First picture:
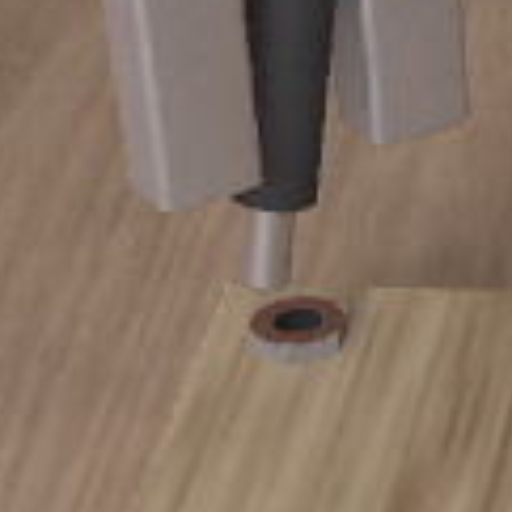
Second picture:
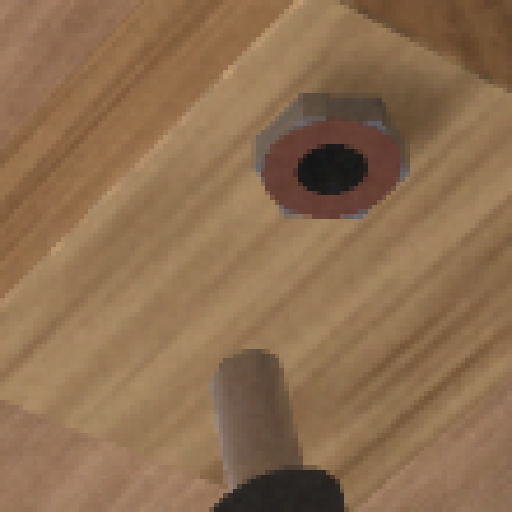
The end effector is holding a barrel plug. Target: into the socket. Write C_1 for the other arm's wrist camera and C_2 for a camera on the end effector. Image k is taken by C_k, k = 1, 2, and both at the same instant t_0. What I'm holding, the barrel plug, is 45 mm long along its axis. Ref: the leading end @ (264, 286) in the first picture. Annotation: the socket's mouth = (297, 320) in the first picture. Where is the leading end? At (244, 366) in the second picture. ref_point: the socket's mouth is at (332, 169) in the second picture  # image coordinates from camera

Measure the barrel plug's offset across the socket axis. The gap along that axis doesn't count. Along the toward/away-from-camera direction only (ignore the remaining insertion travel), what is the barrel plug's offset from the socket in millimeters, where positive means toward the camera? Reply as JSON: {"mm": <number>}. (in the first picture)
{"mm": 10}

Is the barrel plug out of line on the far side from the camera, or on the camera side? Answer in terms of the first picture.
On the camera side, 10 mm.

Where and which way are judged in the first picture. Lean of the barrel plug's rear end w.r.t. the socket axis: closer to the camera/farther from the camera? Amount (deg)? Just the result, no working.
5° farther

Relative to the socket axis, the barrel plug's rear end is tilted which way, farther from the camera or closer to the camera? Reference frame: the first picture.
Farther

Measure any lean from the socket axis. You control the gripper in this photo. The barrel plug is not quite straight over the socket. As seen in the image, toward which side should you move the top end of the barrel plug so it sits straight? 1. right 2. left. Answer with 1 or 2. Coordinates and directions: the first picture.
2

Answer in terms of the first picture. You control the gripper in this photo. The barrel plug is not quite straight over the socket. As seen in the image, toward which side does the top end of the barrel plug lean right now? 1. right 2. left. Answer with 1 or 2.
1

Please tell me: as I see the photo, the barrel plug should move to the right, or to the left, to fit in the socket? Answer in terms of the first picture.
To the right

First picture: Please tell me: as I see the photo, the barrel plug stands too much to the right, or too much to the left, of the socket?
Too much to the left
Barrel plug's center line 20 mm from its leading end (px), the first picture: (278, 117)
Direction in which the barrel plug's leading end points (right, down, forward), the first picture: [-0.10, 0.86, 0.50]
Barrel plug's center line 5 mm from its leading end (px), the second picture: (257, 431)
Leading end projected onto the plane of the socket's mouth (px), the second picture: (246, 240)
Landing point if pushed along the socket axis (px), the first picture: (273, 366)
